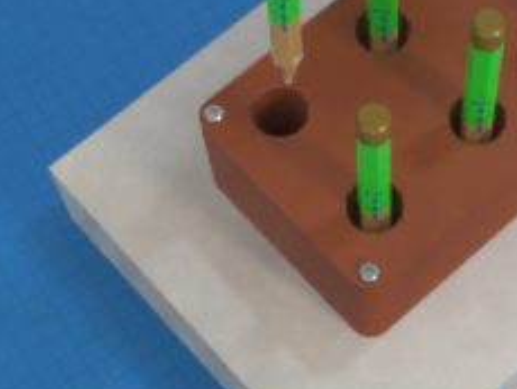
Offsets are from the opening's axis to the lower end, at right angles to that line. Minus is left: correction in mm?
-3.6 mm
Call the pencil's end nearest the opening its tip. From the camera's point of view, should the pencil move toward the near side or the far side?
Toward the near side.
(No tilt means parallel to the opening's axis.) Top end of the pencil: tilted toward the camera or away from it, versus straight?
Toward
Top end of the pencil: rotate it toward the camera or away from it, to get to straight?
Away
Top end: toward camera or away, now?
toward
